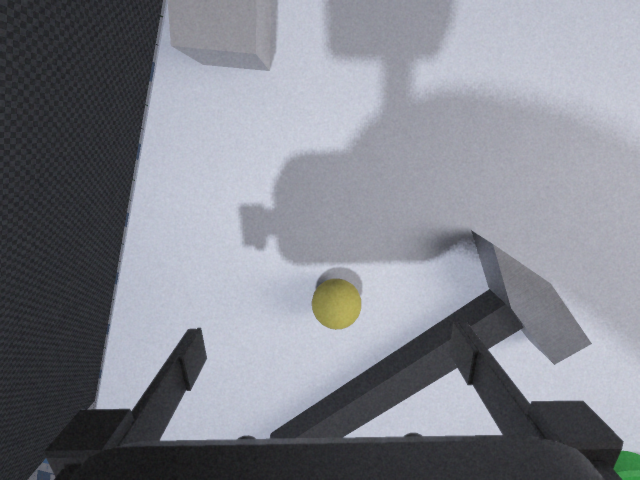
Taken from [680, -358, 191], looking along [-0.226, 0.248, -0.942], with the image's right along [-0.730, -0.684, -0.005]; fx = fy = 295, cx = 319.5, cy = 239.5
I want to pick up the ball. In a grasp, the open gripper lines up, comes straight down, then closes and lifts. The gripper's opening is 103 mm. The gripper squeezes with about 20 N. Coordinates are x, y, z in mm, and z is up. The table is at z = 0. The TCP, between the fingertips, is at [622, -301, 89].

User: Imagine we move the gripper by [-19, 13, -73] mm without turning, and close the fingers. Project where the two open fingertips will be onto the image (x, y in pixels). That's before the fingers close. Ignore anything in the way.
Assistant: [255, 299] and [407, 295]

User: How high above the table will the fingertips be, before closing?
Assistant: 16 mm

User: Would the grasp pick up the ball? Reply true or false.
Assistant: true
